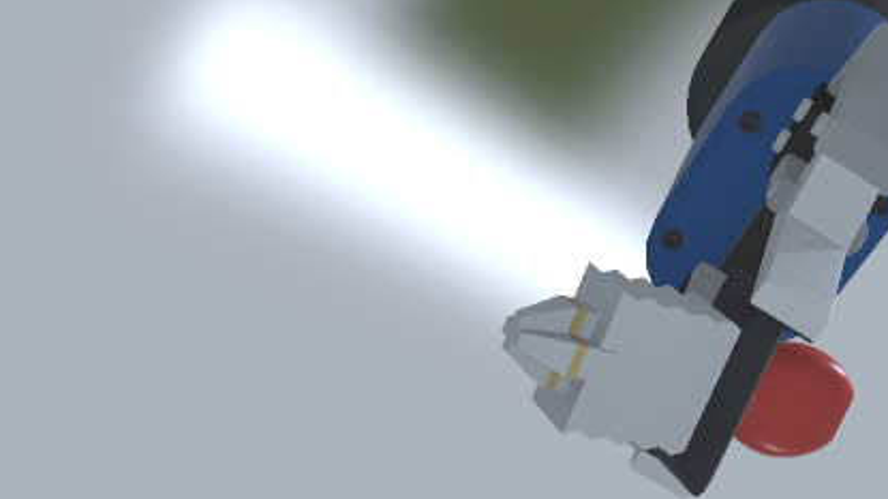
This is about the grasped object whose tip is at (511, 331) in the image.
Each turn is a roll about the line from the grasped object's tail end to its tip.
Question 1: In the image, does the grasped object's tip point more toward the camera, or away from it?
toward
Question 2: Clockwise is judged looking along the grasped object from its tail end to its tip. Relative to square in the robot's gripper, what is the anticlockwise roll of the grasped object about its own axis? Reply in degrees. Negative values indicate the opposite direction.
-22
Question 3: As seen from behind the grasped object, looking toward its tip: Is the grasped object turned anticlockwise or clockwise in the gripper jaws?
clockwise
